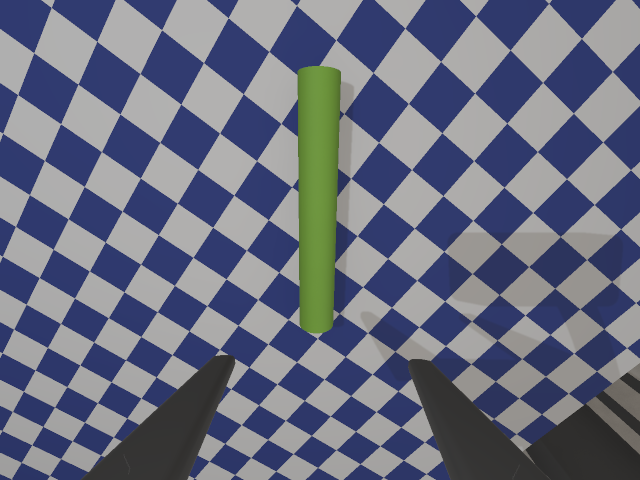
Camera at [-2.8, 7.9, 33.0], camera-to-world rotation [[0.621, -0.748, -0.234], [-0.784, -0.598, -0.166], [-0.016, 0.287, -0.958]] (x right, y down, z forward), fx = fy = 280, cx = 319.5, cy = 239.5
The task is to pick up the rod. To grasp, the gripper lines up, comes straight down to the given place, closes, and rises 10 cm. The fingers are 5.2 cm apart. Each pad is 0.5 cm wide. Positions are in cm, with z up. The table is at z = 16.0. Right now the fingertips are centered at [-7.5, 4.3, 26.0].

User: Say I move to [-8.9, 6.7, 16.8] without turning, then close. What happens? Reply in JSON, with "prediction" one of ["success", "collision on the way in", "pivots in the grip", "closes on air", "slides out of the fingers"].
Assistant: {"prediction": "collision on the way in"}

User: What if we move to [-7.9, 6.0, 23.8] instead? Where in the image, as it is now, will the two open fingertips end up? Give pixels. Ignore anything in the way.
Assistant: [207, 301] and [348, 304]

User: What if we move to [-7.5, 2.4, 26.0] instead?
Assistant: [285, 392] and [453, 396]

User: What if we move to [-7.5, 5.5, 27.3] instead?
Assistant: [177, 369] and [385, 374]

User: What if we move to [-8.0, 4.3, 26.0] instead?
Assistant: [225, 372] and [395, 376]
